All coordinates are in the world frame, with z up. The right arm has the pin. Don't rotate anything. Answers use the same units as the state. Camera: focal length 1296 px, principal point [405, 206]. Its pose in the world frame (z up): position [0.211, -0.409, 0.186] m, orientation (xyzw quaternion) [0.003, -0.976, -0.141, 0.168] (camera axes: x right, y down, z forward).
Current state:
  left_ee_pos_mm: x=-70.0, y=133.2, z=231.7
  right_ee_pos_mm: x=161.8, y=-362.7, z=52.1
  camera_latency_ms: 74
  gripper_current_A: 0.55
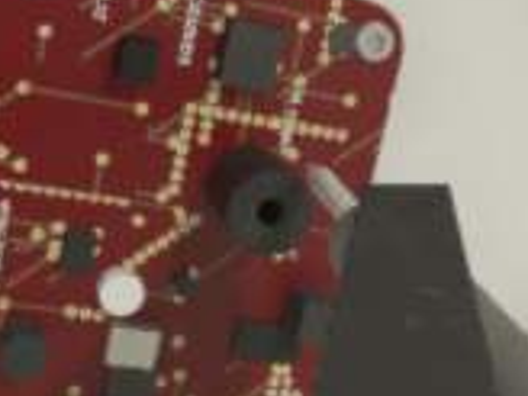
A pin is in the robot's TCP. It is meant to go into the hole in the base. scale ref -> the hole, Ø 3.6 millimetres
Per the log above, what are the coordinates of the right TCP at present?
x=161.8, y=-362.7, z=52.1

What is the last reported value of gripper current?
0.55 A

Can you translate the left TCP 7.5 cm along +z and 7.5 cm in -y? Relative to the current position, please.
x=0.0, y=-75.0, z=75.0

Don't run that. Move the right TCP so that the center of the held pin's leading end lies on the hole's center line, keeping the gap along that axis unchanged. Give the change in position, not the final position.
x=4.2, y=7.2, z=0.0
